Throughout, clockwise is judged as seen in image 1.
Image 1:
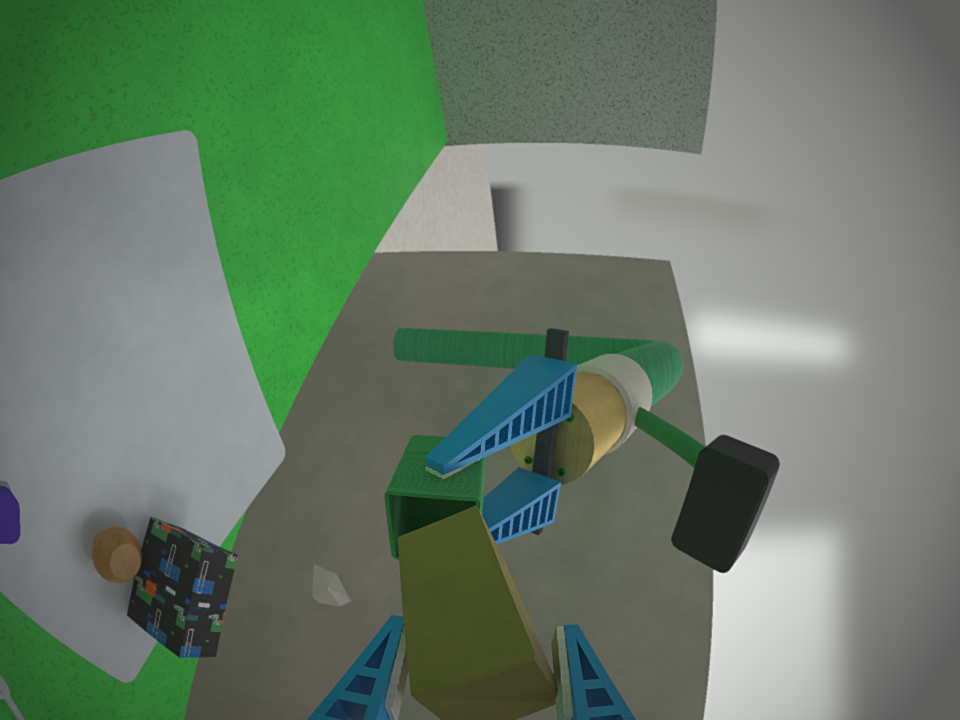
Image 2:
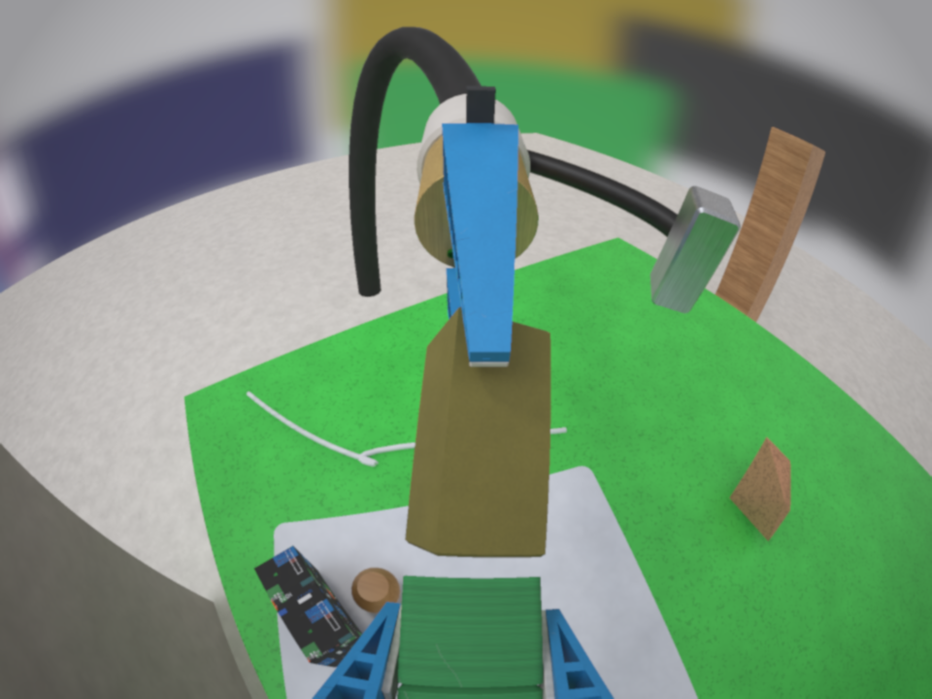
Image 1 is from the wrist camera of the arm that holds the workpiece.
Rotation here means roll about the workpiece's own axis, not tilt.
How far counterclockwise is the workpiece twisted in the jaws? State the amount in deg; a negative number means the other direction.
23
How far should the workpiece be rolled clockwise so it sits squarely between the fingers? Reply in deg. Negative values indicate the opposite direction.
23
